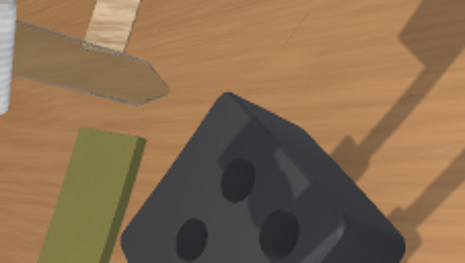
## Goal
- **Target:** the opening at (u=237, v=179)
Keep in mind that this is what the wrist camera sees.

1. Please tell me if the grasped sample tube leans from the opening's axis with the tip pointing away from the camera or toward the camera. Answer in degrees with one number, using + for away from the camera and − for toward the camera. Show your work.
Tip at [165, 90]
30 mm back along its center line: [42, 55]
If it were straight, that would be at [34, 36]
The difference has a component of 11.7 px toward the camera
At about 2.6 px/mm, that's 11.7 / 2.6 = 4.5 mm
Its tail end leans asin(4.5 / 30) = 9° that way, so its tip points away from the camera
Answer: +9

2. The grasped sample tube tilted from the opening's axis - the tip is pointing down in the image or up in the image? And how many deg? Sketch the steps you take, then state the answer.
Tip at [165, 90]
30 mm back along its center line: [42, 55]
If it were straight, that would be at [34, 36]
The difference has a component of 15.9 px down in the image
At about 6.0 px/mm, that's 15.9 / 6.0 = 2.6 mm
Its tail end leans asin(2.6 / 30) = 5° that way, so its tip points up in the image
Answer: up, 5°
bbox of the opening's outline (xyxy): [220, 156, 255, 203]
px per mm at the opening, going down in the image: 4.7
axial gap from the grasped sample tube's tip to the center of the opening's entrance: 26.2 mm
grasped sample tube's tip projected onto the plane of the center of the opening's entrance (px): [250, 128]
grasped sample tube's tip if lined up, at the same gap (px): [150, 148]
